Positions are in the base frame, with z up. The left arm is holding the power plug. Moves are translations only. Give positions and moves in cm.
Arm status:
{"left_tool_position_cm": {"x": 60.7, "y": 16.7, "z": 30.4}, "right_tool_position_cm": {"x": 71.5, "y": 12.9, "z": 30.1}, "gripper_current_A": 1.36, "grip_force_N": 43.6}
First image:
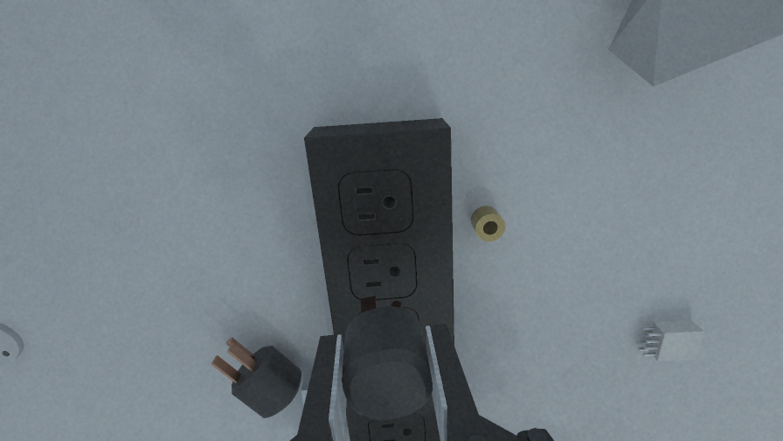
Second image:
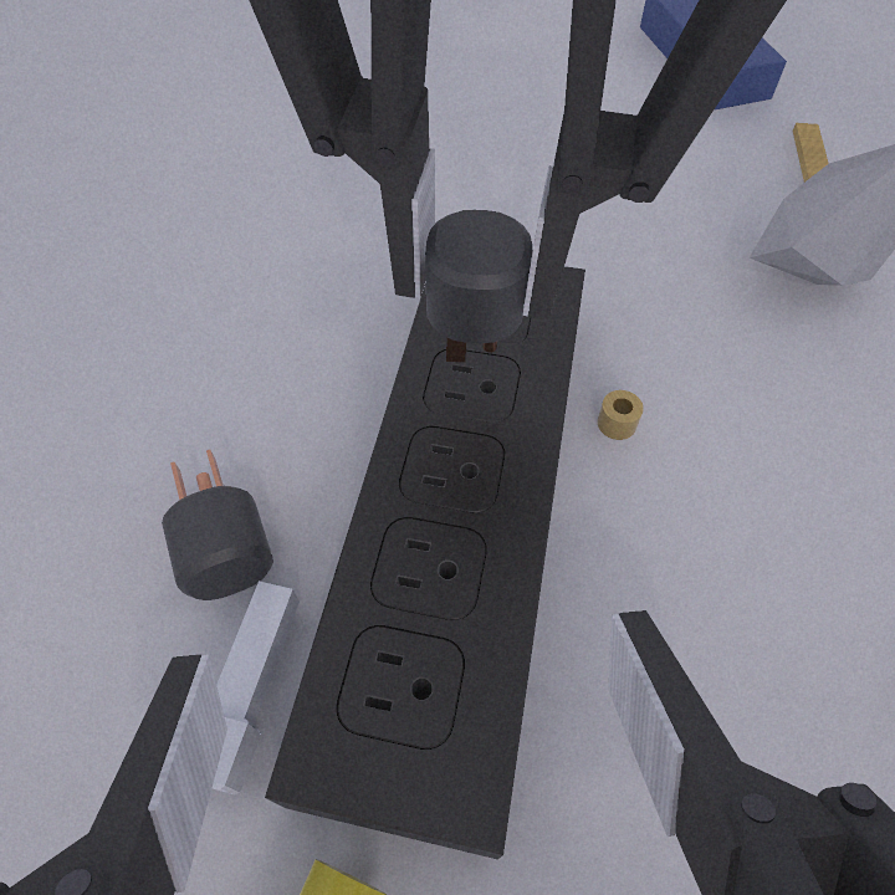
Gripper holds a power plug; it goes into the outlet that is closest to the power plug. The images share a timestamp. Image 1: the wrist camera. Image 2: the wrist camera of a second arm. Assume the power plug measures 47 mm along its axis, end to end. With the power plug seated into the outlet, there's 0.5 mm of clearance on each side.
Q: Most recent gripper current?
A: 1.36 A
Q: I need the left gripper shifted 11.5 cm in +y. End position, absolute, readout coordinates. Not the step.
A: {"x": 60.7, "y": 28.2, "z": 30.4}
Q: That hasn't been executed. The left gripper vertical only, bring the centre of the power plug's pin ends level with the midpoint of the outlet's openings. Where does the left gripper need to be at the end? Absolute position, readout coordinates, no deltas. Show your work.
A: Now at {"x": 60.7, "y": 16.7, "z": 30.4}
Move by {"x": 0.0, "y": 0.0, "z": -2.5}
x: 60.7 + 0.0 = 60.7
y: 16.7 + 0.0 = 16.7
z: 30.4 - 2.5 = 27.9
=> {"x": 60.7, "y": 16.7, "z": 27.9}
